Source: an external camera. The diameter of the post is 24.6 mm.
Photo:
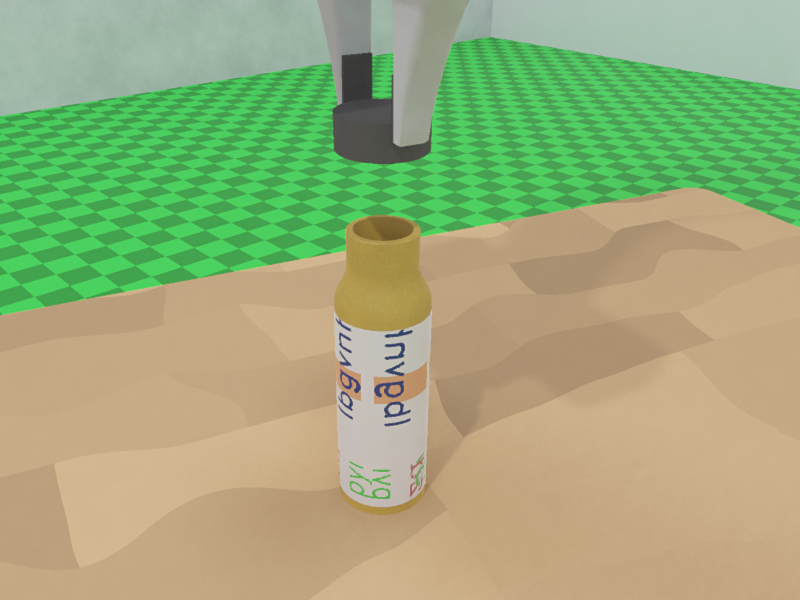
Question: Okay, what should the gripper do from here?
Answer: It's lined up and straight, so push it straight on.
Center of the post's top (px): (383, 228)
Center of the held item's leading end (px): (382, 149)
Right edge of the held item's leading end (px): (431, 149)
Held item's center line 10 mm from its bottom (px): (382, 117)
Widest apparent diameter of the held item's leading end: 97 px
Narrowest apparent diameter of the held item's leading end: 29 px
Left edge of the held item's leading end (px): (333, 148)
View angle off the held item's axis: 73 degrees
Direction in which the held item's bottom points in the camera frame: [-0.01, 0.88, 0.47]
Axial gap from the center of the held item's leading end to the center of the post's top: 26.5 mm
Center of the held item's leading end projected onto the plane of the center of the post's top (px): (382, 228)
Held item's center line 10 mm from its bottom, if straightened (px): (382, 117)
